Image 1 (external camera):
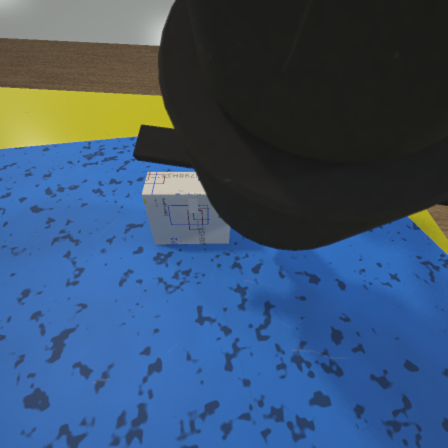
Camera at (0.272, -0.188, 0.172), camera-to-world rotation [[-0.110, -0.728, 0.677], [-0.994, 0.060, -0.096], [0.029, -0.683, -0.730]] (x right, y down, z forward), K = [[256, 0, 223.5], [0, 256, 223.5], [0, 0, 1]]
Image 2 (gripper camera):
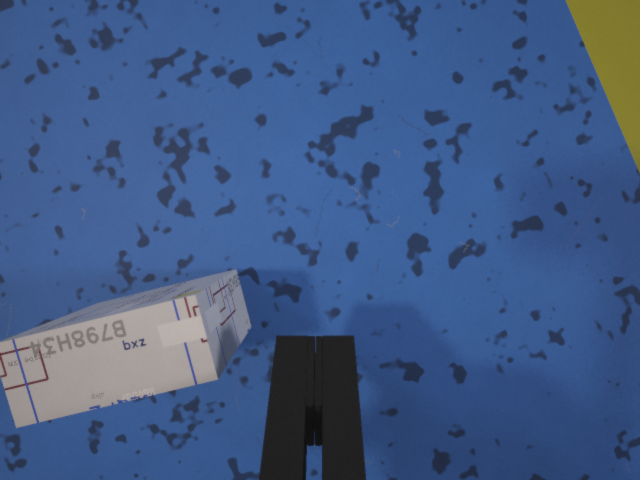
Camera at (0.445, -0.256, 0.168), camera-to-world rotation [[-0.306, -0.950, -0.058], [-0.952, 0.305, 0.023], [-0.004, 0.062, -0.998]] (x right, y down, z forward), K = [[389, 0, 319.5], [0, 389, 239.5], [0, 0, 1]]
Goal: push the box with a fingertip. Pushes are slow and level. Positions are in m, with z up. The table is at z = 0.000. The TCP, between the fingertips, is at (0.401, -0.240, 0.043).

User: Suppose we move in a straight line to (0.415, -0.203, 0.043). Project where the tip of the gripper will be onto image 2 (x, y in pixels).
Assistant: (194, 351)

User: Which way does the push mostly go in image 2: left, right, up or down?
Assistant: left

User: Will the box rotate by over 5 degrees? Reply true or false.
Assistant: false
